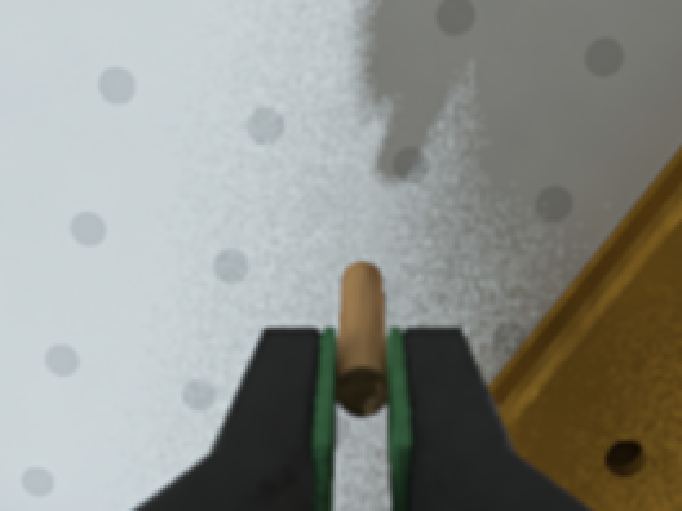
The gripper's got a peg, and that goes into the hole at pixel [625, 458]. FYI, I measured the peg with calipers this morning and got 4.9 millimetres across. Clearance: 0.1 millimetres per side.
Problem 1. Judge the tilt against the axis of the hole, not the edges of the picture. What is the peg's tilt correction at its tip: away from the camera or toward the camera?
The tip needs 3° toward the camera.
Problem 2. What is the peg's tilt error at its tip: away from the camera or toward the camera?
The tip is off by 3° away from the camera.
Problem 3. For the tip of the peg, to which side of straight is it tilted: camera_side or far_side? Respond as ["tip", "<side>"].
["tip", "far_side"]
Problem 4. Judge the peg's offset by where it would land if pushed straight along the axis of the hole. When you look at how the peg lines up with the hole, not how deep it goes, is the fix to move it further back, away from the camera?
Yes
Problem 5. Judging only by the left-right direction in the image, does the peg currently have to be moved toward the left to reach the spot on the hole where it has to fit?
No
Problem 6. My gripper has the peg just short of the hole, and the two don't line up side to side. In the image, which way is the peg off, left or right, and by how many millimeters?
Left, 25 mm
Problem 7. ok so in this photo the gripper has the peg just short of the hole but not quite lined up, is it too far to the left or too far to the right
too far to the left
